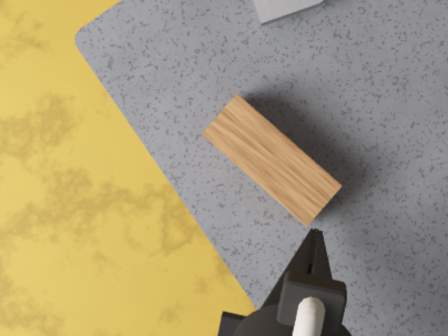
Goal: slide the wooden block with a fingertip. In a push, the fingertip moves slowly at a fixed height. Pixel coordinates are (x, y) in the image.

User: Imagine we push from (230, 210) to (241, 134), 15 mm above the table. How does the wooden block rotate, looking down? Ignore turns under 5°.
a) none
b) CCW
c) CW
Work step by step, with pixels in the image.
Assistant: In the image, it goes mostly up.
The center of mass is at (272, 159).
The push's line passes left of the center of mass.
Pushing up, left of the center of mass, turns it clockwise.
Answer: c
